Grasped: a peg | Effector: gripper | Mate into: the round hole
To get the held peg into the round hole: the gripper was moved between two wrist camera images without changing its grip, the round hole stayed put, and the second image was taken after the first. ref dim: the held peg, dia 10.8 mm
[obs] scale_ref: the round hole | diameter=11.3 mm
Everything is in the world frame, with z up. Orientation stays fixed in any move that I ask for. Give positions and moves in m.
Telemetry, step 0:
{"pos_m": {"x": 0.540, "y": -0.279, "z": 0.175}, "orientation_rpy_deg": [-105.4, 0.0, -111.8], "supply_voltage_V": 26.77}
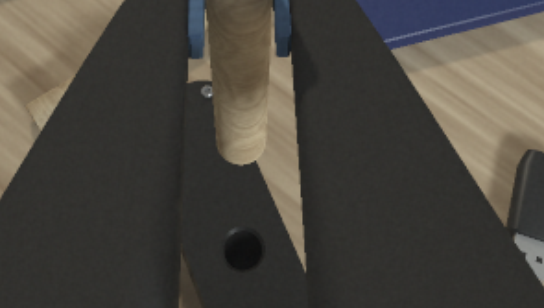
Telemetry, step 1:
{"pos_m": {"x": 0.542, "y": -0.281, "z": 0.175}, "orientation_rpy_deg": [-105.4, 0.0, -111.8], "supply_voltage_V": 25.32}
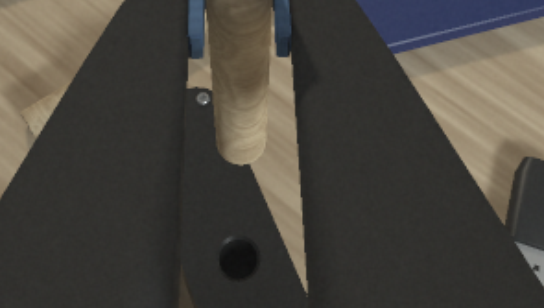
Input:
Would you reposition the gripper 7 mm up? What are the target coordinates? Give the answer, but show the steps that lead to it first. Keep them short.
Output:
Now at {"x": 0.542, "y": -0.281, "z": 0.175}
Move by {"x": 0.000, "y": 0.000, "z": 0.007}
x: 0.542 + 0.000 = 0.542
y: -0.281 + 0.000 = -0.281
z: 0.175 + 0.007 = 0.182
Answer: {"x": 0.542, "y": -0.281, "z": 0.182}

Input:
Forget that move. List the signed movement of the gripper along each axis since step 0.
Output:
{"x": 0.002, "y": -0.002, "z": 0.000}
